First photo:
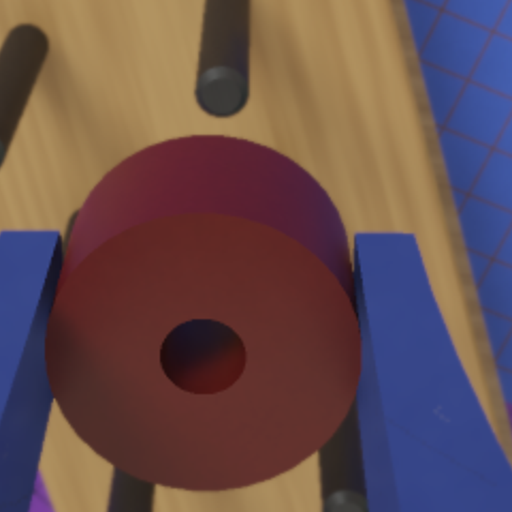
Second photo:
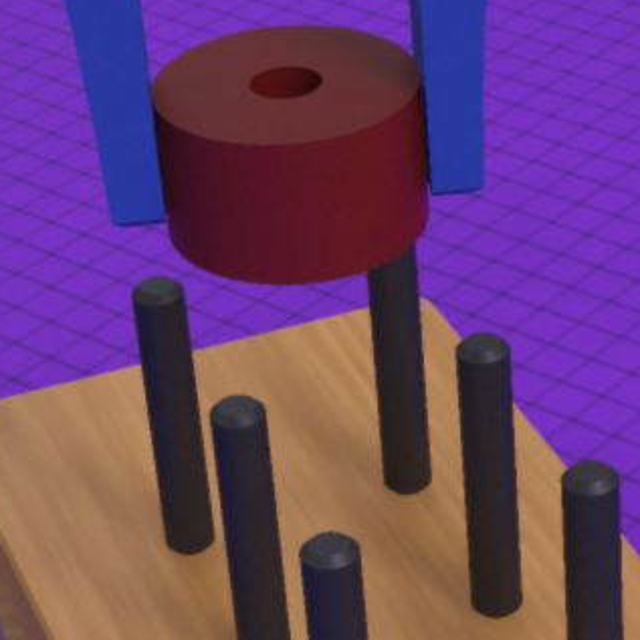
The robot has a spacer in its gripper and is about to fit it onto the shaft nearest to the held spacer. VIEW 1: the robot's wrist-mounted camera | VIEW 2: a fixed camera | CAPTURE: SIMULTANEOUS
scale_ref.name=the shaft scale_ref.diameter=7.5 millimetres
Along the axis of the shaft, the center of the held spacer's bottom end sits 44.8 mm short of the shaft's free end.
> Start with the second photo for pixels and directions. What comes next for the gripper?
It's lined up and straight, so push it straight on.
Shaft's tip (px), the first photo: (221,95)
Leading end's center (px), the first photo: (209,263)
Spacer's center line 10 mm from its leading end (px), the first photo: (206,314)
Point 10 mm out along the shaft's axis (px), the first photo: (219,126)
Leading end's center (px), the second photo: (299,220)
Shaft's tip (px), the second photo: (328,543)
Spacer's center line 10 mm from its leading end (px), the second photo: (291,141)
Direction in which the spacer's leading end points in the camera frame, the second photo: [0.02, 0.82, 0.57]
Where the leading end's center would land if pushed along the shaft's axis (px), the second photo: (330,542)
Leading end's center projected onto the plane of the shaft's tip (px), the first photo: (220,96)
